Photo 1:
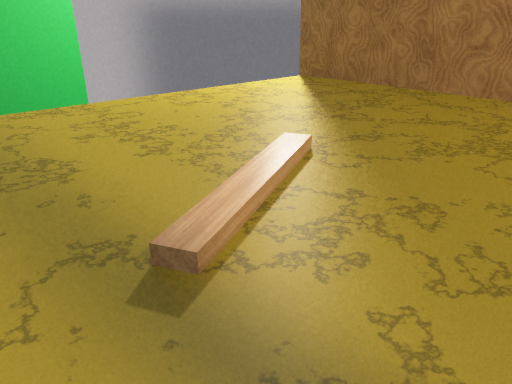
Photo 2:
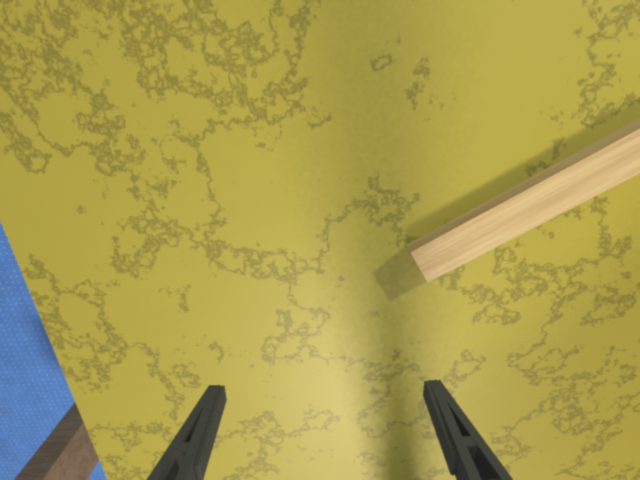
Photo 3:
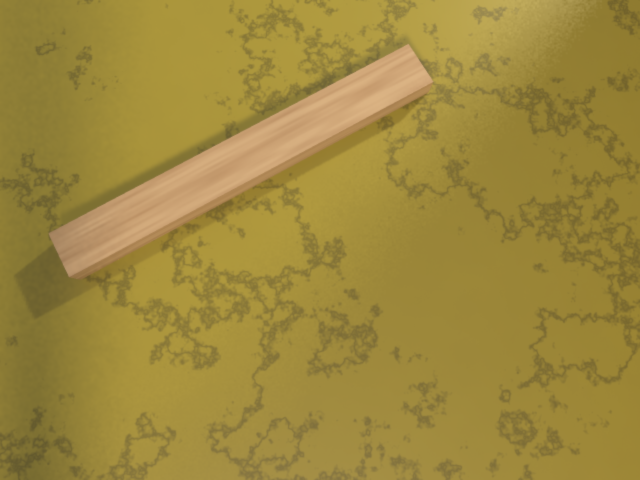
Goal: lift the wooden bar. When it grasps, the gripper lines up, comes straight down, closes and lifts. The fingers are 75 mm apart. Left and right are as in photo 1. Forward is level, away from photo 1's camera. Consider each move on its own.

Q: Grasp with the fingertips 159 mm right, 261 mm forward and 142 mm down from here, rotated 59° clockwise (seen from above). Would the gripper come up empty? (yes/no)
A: no

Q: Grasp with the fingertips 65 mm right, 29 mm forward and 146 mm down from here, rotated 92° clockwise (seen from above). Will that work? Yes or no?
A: No

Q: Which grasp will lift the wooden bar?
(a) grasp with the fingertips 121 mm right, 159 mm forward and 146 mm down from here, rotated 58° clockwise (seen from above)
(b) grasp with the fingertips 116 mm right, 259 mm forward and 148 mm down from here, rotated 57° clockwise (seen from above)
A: (a)

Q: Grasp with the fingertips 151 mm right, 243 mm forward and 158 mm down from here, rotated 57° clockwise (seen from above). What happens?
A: A finger hits the table on the way in.

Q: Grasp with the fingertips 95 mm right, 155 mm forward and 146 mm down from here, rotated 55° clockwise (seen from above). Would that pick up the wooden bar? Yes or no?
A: Yes

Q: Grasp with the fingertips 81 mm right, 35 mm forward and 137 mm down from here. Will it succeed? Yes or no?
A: No

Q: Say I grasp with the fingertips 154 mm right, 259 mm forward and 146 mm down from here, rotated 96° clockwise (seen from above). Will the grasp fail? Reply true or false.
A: true

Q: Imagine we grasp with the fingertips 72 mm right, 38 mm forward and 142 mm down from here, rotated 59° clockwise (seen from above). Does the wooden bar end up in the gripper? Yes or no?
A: Yes

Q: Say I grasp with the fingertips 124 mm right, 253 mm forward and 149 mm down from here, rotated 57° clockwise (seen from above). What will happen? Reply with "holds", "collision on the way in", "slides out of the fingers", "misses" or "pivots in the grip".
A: collision on the way in
